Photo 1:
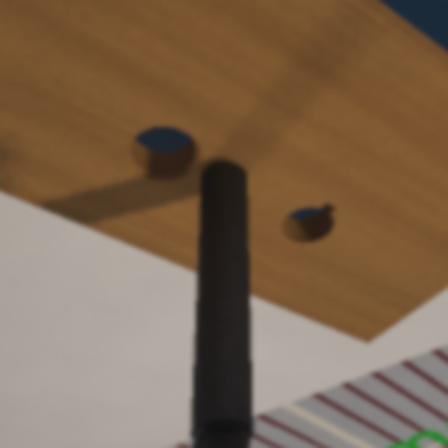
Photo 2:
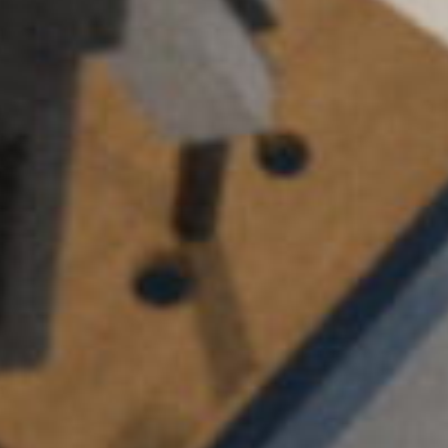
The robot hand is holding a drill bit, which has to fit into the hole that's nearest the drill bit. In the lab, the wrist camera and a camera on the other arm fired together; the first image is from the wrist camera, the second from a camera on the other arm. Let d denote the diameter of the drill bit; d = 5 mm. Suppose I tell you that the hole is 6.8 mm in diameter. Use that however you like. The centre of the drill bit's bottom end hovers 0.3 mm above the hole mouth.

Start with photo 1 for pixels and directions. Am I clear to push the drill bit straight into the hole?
No. Tilt the drill bit's rear end 3° to the right, pivoting on its leading end. Move the drill bit 6.3 mm to the left and 2.9 mm toward the viewer. Then slide it straight in.
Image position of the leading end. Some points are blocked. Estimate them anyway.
(224, 174)
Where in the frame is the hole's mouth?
(163, 154)
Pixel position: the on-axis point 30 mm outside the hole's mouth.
(157, 432)
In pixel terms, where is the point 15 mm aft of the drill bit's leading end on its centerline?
(223, 291)
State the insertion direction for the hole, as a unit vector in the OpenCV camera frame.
[-0.11, -0.66, 0.74]
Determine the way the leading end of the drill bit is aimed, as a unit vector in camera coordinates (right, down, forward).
[-0.06, -0.68, 0.73]
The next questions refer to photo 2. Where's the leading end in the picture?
(193, 225)
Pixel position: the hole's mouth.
(161, 277)
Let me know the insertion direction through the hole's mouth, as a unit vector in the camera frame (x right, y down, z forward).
[-0.04, 0.63, 0.77]
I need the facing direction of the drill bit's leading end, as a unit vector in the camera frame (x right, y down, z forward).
[-0.06, 0.59, 0.81]
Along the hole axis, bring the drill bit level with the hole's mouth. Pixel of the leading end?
(193, 226)
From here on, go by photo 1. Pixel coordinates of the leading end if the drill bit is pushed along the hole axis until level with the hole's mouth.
(224, 172)
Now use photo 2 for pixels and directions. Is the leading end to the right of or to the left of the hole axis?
Right
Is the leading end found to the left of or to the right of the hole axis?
Right
